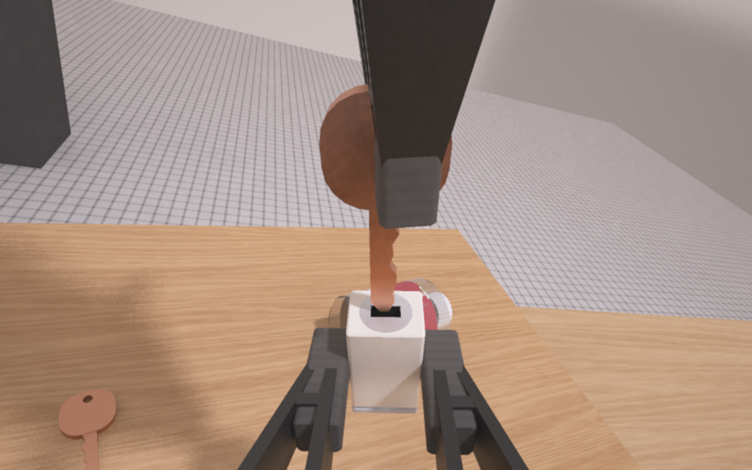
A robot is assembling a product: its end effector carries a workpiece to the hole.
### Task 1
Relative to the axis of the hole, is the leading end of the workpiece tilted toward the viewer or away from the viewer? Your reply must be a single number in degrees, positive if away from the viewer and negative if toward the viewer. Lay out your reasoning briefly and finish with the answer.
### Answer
If it were straight, the workpiece would be seen about 42° from end-on
It's seen about 43° from end-on
Its tail end leans 43 - 42 = 1° away from the viewer, so its leading end points toward the viewer
Answer: -1
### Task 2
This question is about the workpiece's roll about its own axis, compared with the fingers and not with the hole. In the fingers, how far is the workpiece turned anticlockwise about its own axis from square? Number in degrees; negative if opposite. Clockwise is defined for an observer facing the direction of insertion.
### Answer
-7
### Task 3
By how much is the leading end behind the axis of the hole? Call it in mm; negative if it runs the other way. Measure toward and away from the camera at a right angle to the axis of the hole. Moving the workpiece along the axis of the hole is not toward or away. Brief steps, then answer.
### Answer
Leading end at (384, 307), hole at (385, 311)
Gap along the axis ≈ 0.2 mm
Pushed straight in, it lands at (384, 307)
Its miss has a component of 3.9 px away from the viewer
Scale that way ≈ 3.35 px/mm
Offset = 3.9 / 3.35 = 1.2 mm
Answer: +1.2
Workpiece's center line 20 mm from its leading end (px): (384, 236)
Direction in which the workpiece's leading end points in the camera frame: [0.01, 0.80, 0.60]
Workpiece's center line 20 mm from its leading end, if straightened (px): (384, 238)
